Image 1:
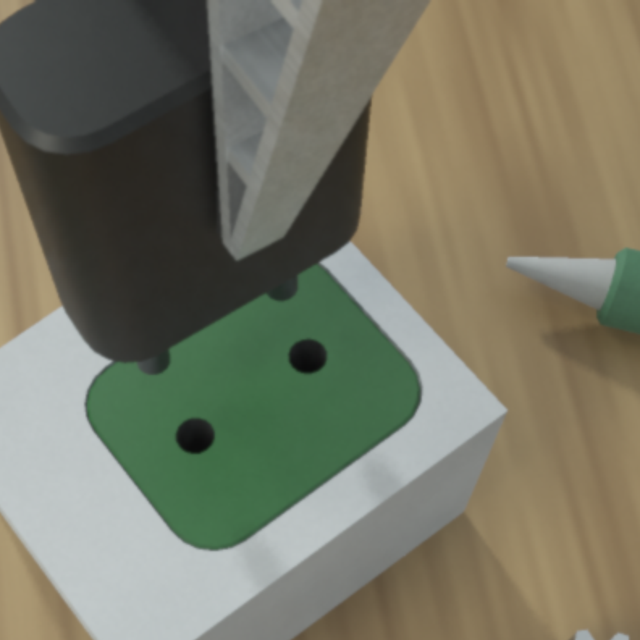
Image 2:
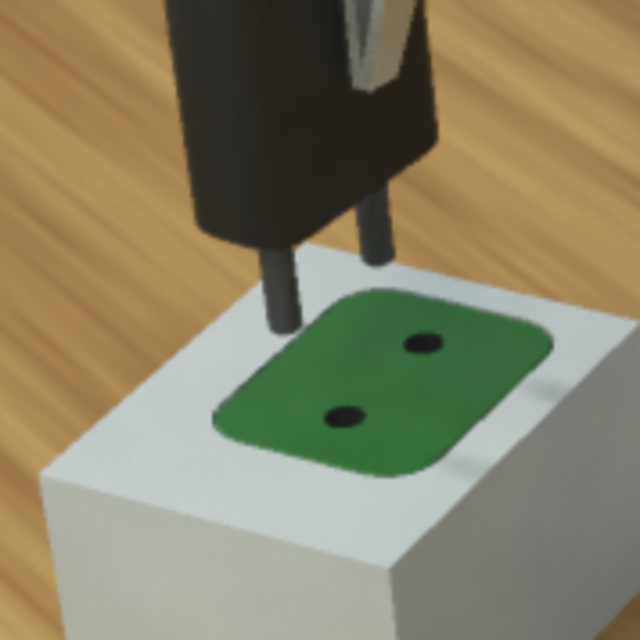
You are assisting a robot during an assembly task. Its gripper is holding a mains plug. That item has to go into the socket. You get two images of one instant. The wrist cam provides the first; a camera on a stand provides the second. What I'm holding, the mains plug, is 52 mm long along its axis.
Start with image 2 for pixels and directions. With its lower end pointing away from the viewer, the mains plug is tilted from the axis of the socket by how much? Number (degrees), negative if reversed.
-1

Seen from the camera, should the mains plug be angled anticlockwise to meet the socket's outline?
Yes

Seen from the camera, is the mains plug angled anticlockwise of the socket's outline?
No

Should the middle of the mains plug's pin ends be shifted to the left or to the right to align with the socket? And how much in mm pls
5 mm right

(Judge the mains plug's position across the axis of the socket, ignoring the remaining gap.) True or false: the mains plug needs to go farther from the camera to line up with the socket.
False

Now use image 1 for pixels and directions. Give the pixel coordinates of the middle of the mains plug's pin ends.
(218, 324)

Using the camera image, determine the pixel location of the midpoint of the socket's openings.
(251, 395)

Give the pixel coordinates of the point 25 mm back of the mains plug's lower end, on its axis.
(203, 201)

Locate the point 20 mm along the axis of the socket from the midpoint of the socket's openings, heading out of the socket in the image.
(247, 319)

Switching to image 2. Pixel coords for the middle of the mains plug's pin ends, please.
(332, 294)

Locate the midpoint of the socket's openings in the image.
(384, 379)

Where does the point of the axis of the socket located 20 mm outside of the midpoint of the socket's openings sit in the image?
(369, 237)

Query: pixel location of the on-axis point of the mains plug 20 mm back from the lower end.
(314, 148)

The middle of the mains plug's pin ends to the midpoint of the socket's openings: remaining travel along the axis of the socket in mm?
11 mm

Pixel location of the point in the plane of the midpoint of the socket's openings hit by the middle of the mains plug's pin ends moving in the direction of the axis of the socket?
(341, 371)

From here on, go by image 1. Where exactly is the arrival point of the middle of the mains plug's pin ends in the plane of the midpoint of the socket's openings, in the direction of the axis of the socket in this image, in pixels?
(222, 365)
